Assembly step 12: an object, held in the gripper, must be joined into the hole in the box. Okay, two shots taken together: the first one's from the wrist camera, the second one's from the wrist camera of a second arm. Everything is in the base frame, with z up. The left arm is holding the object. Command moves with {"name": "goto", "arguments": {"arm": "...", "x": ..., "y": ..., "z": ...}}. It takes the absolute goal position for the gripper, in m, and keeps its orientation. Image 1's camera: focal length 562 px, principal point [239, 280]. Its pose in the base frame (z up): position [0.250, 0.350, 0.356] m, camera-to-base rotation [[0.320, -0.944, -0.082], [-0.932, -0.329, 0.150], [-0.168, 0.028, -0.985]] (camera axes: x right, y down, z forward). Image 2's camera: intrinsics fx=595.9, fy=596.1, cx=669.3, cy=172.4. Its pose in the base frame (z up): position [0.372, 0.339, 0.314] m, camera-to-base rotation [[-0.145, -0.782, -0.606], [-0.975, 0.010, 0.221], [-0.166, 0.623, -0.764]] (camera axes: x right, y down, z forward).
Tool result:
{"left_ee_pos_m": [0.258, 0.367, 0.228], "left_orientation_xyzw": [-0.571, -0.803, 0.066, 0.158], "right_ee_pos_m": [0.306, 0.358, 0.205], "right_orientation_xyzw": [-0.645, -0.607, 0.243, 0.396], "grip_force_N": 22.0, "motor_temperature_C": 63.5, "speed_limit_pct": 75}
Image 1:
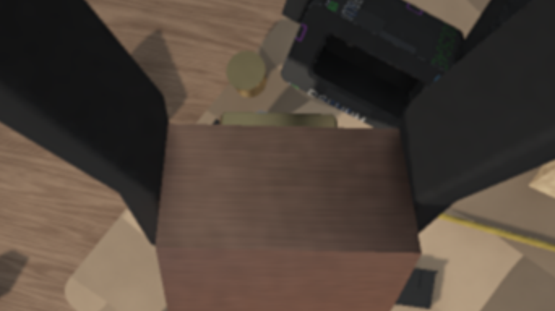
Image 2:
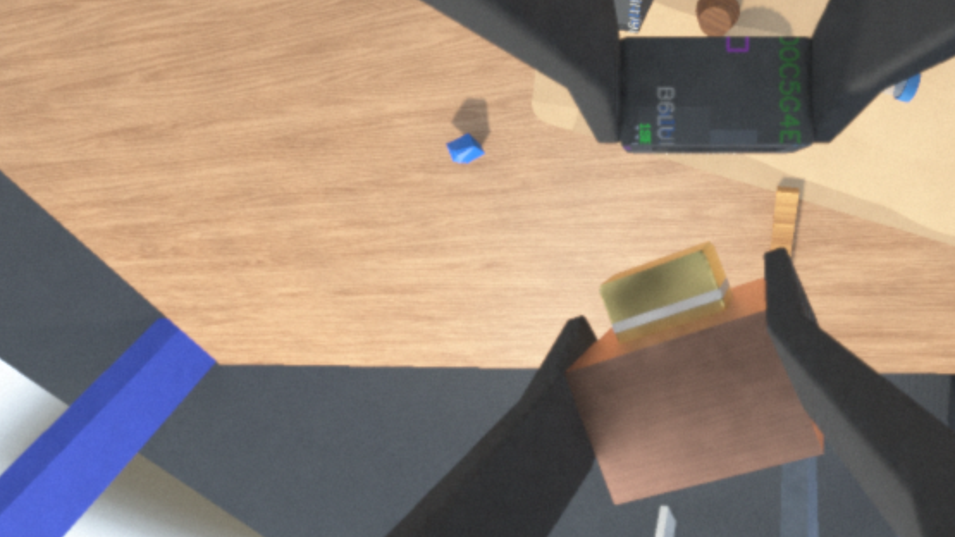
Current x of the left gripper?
0.258 m

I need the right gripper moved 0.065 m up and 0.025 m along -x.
{"name": "goto", "arguments": {"arm": "right", "x": 0.281, "y": 0.358, "z": 0.270}}
